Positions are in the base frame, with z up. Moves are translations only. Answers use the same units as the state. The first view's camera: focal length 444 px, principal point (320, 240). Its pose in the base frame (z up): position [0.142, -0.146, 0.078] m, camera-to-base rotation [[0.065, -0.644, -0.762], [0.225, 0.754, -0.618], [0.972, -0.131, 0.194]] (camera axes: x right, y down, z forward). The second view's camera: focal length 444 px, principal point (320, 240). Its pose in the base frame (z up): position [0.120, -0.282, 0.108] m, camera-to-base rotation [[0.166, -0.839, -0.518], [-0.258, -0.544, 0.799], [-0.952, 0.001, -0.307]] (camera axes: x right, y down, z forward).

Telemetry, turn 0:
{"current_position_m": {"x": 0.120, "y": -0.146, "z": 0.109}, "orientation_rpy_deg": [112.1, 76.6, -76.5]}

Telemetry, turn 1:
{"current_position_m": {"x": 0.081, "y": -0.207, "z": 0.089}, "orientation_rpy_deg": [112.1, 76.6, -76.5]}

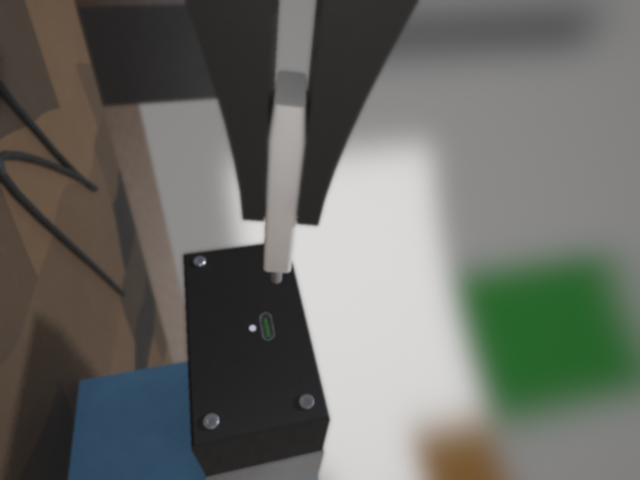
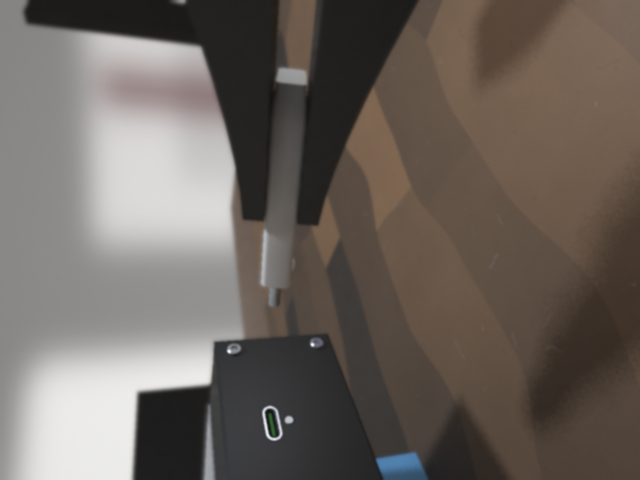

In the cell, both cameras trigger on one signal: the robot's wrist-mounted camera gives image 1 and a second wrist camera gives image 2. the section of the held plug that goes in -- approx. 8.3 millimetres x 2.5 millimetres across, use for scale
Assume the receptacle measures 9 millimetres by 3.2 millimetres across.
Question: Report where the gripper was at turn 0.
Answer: {"x": 0.120, "y": -0.146, "z": 0.109}
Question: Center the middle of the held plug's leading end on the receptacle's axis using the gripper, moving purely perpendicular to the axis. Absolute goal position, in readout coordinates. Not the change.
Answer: {"x": 0.081, "y": -0.213, "z": 0.087}
